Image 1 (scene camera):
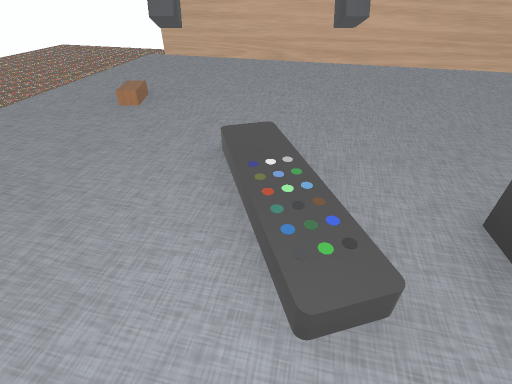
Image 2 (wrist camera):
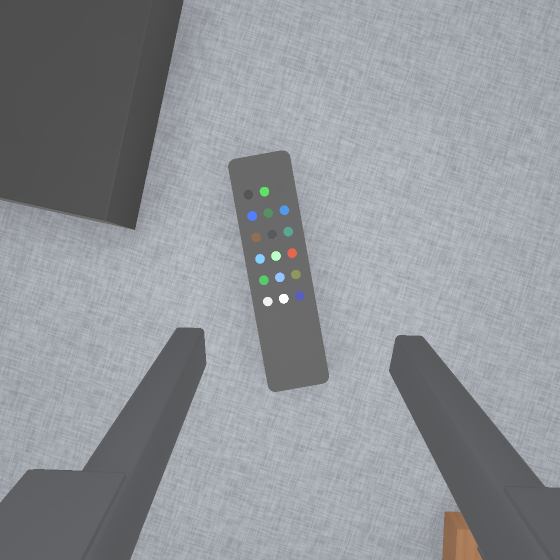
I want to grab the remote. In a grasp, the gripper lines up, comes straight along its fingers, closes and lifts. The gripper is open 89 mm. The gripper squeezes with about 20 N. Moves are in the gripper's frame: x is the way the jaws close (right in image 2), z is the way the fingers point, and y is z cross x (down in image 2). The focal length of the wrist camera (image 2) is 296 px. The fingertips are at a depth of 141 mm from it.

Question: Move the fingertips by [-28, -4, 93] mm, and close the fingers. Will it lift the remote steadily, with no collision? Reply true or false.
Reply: true

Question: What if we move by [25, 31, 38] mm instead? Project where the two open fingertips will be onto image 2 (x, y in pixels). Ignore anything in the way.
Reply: [263, 356] and [403, 361]

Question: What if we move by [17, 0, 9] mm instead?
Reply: [242, 339] and [419, 345]

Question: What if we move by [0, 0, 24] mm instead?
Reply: [216, 323] and [377, 328]

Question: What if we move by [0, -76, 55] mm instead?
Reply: [221, 175] and [381, 180]
